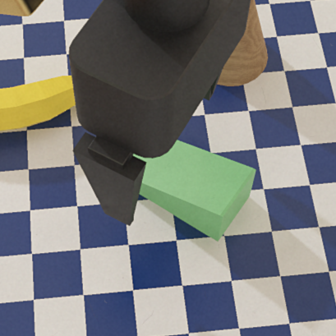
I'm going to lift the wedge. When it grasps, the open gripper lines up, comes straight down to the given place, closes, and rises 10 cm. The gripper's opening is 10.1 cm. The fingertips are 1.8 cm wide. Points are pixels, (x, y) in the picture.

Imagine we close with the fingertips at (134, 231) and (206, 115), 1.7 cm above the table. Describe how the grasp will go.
It's held firmly, and lifts cleanly.
